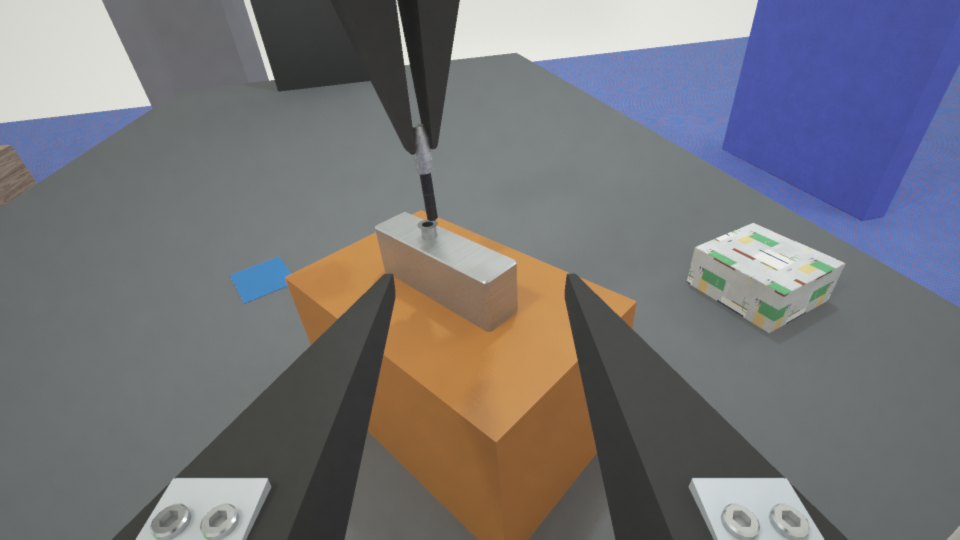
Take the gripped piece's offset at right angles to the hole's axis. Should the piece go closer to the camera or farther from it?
Farther
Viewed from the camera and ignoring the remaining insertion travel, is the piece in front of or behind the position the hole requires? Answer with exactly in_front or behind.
in_front
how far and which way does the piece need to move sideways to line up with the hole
3.3 mm left
